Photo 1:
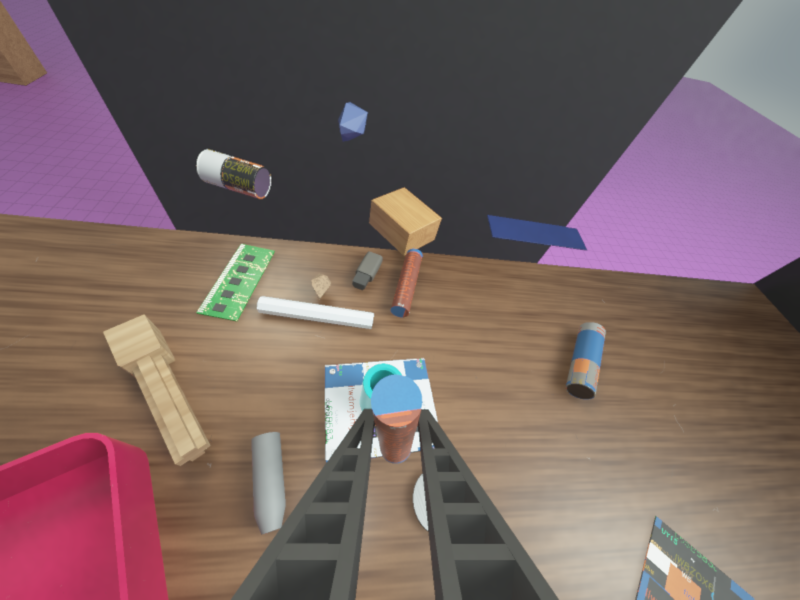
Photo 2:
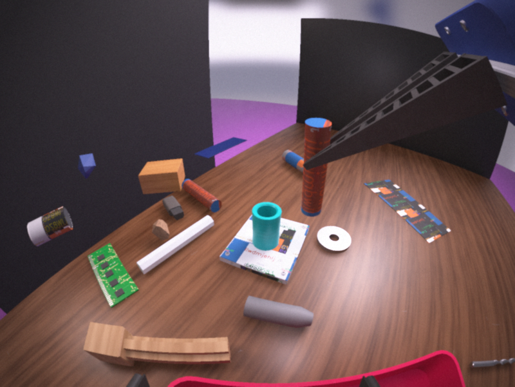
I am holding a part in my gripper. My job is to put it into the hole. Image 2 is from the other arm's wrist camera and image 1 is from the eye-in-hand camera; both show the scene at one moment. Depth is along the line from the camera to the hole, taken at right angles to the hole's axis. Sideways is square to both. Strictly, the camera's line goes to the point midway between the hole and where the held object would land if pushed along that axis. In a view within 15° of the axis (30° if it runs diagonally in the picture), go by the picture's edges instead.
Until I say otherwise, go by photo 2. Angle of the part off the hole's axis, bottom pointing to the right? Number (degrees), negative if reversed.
3.6
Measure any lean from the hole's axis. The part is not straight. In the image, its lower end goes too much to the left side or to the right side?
right
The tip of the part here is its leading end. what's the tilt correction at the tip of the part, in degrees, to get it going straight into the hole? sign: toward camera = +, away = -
+7.7°
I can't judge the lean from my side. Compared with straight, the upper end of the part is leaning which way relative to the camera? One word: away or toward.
toward
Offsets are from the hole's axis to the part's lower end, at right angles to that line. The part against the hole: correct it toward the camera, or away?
away
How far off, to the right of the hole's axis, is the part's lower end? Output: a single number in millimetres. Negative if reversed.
36.6
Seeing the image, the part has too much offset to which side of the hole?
The right
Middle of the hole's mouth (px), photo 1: [384, 382]
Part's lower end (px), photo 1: [395, 445]
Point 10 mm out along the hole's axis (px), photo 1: [386, 376]
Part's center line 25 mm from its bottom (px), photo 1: [395, 434]
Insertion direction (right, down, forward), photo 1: [-0.16, 0.58, 0.80]
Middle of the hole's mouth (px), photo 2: [266, 210]
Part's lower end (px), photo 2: [311, 209]
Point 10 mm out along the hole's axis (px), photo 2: [267, 200]
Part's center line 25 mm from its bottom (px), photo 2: [313, 184]
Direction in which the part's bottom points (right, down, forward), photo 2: [0.08, 0.77, 0.63]
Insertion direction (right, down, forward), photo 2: [-0.01, 0.84, 0.54]
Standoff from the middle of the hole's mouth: 12.6 mm
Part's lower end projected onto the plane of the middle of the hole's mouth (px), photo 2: [308, 221]
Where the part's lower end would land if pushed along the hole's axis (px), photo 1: [392, 450]
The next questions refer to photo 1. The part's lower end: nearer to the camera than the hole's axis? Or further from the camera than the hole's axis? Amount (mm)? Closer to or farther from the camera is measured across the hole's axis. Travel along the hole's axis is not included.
Nearer, 31.6 mm
